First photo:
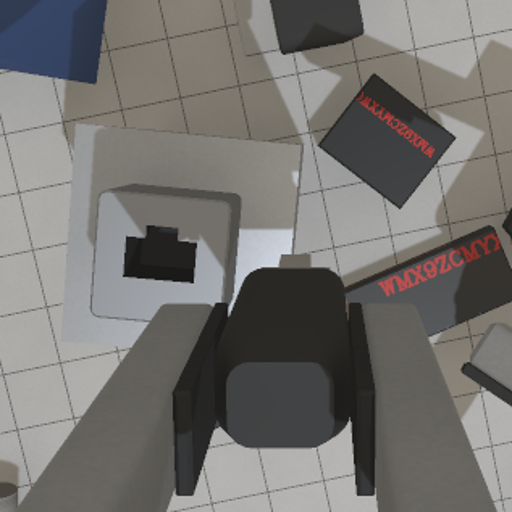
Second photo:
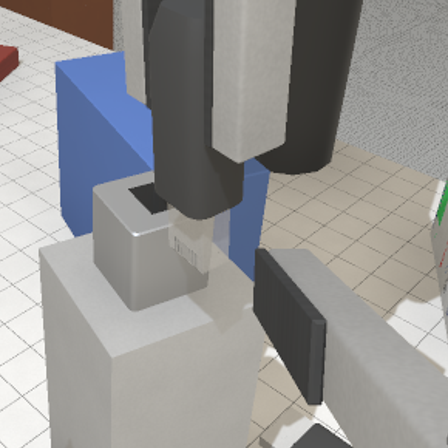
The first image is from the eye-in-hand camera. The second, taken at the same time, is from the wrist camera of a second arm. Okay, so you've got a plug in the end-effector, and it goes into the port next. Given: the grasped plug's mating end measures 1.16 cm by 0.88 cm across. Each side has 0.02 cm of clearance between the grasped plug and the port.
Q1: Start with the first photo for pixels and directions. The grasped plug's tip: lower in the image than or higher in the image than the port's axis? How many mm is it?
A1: Lower, 4.5 mm
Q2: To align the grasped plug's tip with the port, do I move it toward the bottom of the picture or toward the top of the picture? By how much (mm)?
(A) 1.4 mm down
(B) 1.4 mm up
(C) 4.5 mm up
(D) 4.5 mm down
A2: C
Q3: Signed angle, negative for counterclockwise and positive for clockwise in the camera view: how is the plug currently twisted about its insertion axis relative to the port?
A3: -6°
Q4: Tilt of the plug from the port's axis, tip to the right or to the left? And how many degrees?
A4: Right, 1 degree
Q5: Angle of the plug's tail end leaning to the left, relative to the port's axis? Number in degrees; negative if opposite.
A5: 1
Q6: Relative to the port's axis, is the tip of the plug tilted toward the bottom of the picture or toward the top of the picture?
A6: Up
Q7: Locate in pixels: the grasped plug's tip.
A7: (296, 285)
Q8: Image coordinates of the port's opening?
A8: (160, 259)
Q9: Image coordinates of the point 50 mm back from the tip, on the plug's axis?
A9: (281, 393)
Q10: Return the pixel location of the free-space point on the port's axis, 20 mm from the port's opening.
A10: (136, 278)
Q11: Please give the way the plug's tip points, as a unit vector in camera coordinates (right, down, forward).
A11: [0.00, -0.17, 0.99]
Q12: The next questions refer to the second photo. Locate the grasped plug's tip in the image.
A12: (198, 253)
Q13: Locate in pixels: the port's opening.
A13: (152, 197)
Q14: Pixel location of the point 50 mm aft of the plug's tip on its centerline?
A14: (198, 25)
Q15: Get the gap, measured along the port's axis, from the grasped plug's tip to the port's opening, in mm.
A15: 0.5 mm
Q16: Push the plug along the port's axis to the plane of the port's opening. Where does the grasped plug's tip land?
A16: (197, 255)
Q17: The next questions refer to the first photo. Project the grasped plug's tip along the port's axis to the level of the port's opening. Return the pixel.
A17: (296, 285)
